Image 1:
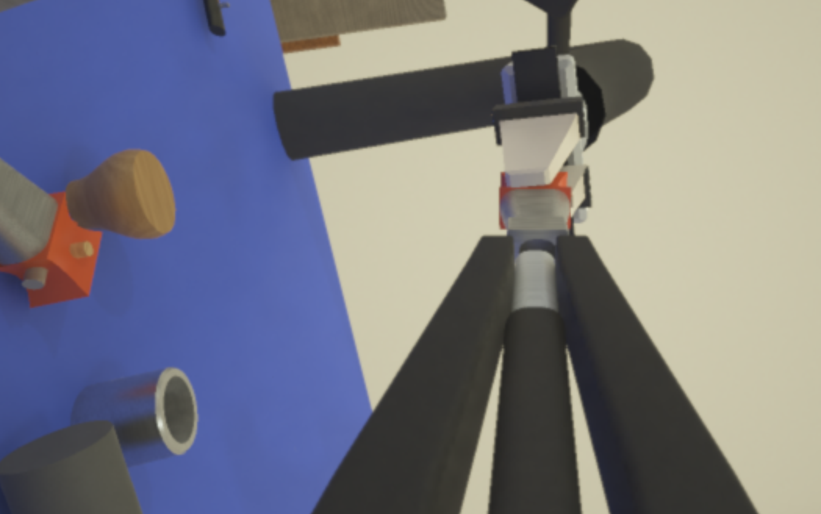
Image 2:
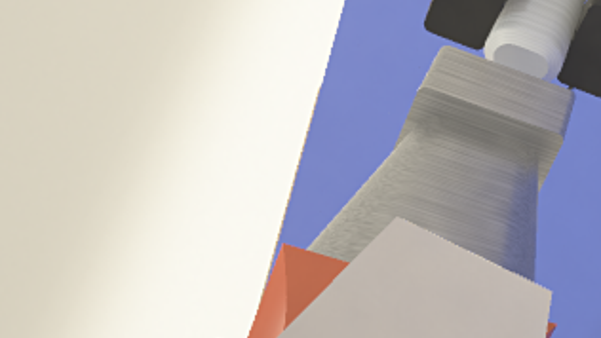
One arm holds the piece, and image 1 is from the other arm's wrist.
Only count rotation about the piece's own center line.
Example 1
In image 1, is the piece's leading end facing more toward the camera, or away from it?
toward

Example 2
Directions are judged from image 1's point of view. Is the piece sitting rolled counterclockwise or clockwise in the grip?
clockwise
